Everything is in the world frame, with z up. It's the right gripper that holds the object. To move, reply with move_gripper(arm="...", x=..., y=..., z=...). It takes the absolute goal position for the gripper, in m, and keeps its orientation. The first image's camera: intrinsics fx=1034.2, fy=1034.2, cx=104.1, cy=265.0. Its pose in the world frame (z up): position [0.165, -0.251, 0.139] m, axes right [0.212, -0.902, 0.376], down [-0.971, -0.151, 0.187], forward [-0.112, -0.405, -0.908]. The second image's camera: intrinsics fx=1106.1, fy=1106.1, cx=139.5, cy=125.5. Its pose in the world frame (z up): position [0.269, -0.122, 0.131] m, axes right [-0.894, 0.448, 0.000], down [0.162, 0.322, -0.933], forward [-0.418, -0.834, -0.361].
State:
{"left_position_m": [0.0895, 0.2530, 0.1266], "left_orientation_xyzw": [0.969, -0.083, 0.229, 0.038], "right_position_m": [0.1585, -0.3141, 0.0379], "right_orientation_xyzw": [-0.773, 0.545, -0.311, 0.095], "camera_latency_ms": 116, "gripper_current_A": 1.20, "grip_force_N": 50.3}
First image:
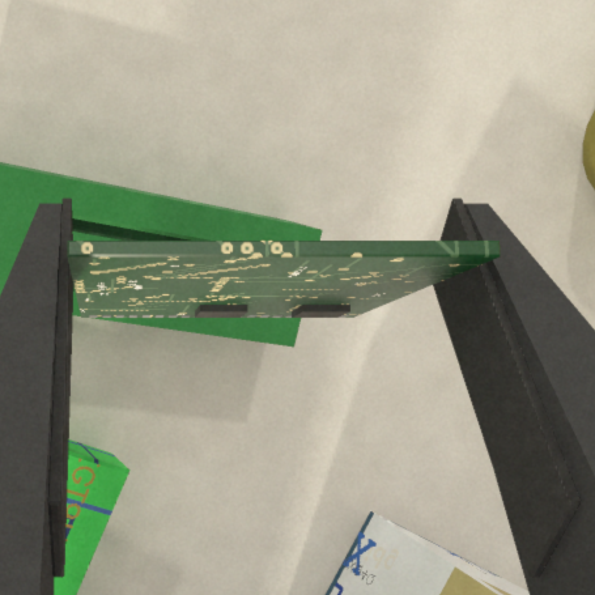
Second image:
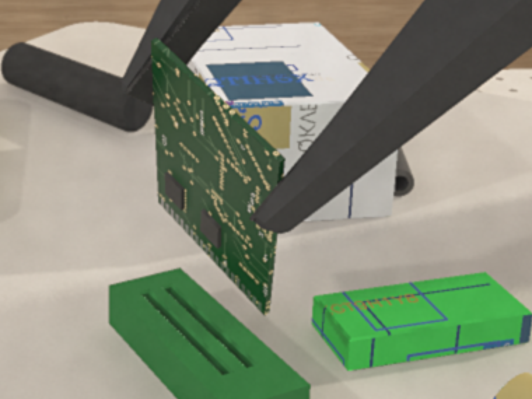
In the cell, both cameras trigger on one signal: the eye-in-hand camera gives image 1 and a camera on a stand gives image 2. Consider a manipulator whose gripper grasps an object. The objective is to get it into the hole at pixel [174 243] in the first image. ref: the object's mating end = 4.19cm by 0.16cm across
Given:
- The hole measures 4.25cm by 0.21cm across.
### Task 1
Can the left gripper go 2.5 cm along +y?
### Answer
move_gripper(arm="left", x=0.0895, y=0.2780, z=0.1266)
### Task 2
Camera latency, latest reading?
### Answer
116 ms
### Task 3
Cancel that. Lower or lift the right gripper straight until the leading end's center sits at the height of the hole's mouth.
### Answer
move_gripper(arm="right", x=0.1585, y=-0.3141, z=0.0189)
